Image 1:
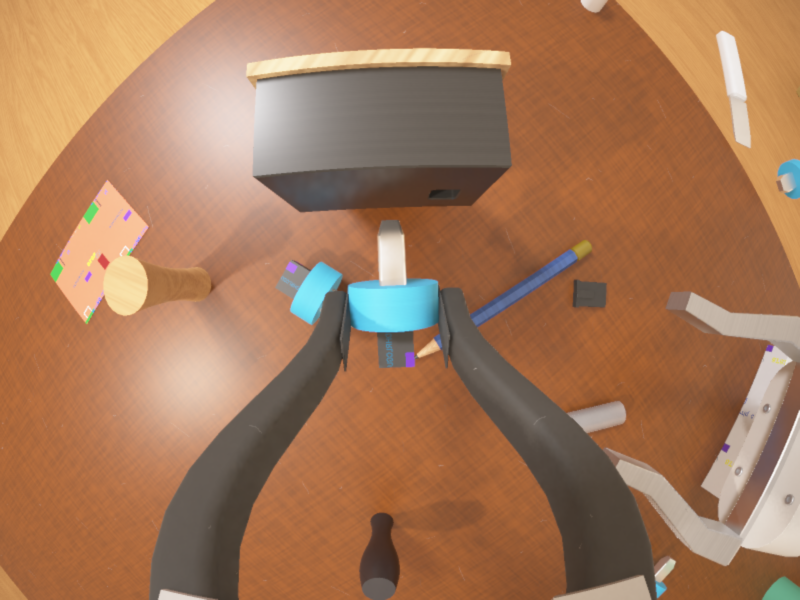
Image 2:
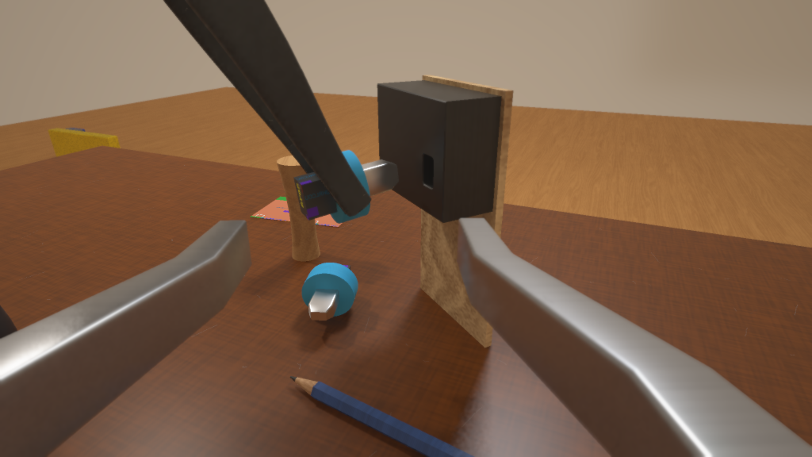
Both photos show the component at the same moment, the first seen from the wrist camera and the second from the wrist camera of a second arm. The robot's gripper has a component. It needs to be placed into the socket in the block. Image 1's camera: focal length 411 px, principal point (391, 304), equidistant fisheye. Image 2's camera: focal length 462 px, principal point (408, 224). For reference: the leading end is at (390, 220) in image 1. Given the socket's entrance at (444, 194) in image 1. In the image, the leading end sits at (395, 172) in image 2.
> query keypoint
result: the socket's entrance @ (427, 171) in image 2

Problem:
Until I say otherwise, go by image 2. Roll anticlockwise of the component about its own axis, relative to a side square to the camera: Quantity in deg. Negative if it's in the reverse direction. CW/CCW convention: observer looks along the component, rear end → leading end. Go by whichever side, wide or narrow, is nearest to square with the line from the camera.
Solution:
-22.2

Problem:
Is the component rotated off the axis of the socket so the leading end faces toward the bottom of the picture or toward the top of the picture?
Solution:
Up

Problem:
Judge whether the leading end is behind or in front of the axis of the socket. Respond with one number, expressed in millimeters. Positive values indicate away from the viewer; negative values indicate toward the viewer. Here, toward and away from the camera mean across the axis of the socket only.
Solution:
18.2

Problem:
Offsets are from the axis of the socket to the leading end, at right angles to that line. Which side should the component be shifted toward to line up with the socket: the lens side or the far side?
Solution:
the lens side

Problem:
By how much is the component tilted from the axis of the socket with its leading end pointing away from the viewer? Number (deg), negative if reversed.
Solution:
-1.6

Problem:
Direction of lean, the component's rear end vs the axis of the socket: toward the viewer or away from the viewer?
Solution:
Away
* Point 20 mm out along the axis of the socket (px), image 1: (447, 255)
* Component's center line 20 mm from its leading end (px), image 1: (392, 280)
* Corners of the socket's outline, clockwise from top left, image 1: (432, 190), (461, 189), (455, 199), (428, 199)
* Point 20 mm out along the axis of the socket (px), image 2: (388, 178)
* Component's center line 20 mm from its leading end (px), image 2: (357, 182)
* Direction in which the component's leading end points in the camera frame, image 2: [0.87, -0.29, 0.40]
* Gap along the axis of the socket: 7.4 mm
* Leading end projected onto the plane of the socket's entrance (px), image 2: (408, 170)
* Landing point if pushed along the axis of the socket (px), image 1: (389, 198)

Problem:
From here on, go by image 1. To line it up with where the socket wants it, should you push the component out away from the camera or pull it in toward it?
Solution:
Pull in

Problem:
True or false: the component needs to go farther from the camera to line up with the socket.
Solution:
False
